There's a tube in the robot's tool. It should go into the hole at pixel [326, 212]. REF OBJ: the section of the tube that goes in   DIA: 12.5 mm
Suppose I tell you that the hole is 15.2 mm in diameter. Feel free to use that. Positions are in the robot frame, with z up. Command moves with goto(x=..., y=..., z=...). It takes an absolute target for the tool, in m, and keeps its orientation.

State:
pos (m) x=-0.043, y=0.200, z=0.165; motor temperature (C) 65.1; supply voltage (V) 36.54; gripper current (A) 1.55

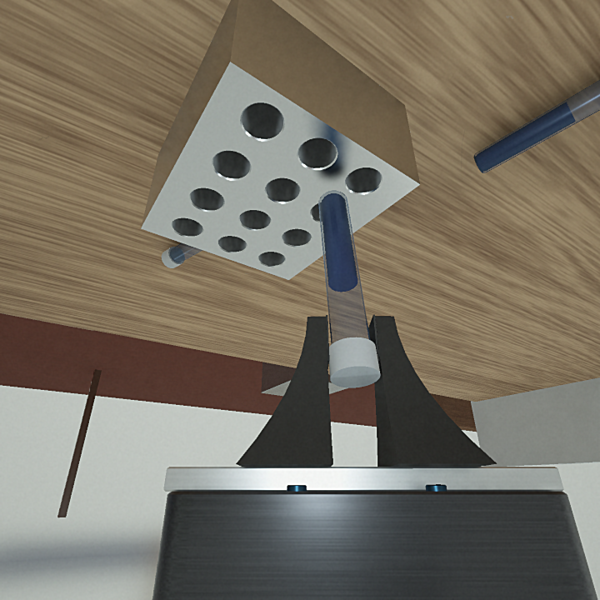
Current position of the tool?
x=-0.043, y=0.200, z=0.165
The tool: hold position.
goto(x=-0.043, y=0.200, z=0.165)
